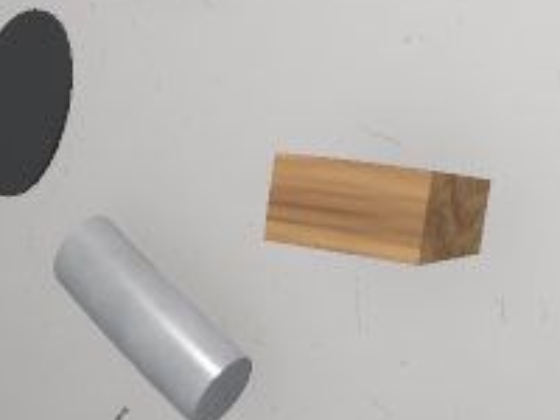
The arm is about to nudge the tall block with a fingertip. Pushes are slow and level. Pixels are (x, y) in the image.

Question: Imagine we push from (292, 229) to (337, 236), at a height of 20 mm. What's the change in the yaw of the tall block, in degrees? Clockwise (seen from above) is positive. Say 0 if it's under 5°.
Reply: -14
